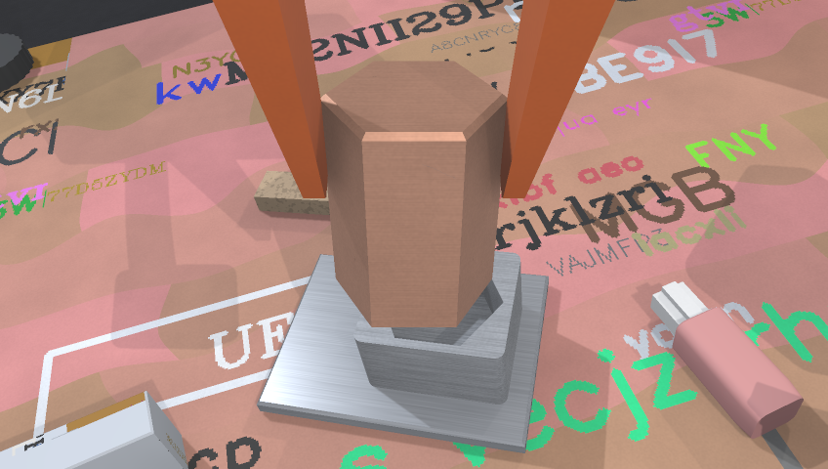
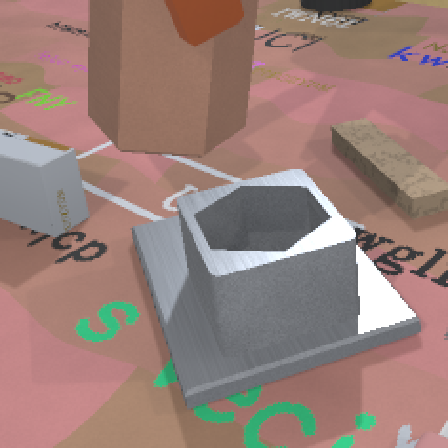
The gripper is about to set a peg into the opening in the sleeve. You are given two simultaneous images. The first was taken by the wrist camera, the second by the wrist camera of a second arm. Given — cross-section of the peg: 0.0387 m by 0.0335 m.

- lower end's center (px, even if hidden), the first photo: (414, 282)
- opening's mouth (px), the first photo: (439, 295)
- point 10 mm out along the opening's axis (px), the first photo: (435, 274)
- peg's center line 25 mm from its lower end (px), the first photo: (414, 199)
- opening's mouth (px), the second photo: (261, 216)
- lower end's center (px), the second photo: (167, 124)
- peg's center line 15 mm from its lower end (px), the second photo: (170, 69)
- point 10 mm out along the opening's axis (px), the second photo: (258, 184)
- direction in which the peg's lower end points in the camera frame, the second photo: [-0.13, 0.91, 0.40]
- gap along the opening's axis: 33.7 mm
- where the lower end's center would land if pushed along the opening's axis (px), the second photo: (185, 239)
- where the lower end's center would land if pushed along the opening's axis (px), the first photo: (429, 357)
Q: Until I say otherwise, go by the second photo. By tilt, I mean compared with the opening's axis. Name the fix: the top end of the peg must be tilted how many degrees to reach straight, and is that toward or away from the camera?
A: 3 degrees away from the camera
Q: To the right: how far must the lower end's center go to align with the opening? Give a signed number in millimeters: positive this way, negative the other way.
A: 21.2
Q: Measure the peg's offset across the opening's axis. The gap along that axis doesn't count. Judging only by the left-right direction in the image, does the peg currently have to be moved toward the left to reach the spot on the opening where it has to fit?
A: No
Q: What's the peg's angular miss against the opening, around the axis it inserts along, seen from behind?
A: 14 degrees counterclockwise
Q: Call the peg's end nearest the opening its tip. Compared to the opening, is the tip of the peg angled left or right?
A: Left.
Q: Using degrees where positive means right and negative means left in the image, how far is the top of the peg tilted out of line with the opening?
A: 11°
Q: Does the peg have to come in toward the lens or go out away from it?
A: out
